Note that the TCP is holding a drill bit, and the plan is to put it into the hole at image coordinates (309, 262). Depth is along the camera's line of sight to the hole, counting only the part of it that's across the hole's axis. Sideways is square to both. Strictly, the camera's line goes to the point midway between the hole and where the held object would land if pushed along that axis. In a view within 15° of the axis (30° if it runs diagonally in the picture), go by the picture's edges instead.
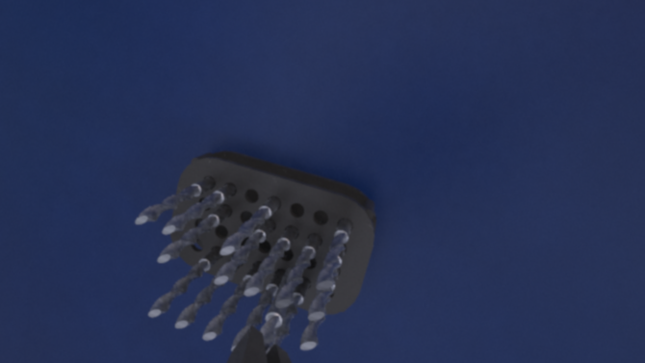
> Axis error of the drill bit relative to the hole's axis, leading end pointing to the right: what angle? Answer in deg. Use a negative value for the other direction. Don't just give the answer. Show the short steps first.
Leading end at [292, 273]
30 mm back along its center line: [273, 319]
If it were straight, that would be at [269, 316]
The difference has a component of 5.3 px to the right
At about 3.39 px/mm, that's 5.3 / 3.39 = 1.6 mm
Its rear end leans asin(1.6 / 30) = 3° that way, so its leading end points to the left
=> -3

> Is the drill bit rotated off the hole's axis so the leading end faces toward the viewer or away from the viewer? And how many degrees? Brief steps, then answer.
If it were straight, the drill bit would be seen about 29° from end-on
It's seen about 30° from end-on
Its rear end leans 30 - 29 = 1° away from the viewer, so its leading end points toward the viewer
=> 1° toward

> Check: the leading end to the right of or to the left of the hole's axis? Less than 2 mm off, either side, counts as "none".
Left

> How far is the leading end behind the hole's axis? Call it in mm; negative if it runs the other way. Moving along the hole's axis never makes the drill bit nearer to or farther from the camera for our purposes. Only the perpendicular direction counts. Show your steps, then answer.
Leading end at [292, 273], hole at [309, 262]
Gap along the axis ≈ 18.8 mm
Pushed straight in, it lands at [303, 253]
Its miss has a component of 4.8 px toward the viewer
Scale that way ≈ 2.21 px/mm
Offset = 4.8 / 2.21 = 2.2 mm
=> -2.2
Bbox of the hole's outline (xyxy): [301, 255, 316, 269]
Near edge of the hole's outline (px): [312, 256]
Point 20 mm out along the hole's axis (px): [298, 284]
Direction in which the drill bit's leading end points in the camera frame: [0.26, -0.19, 0.95]
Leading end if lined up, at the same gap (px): [299, 283]
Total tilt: 3°
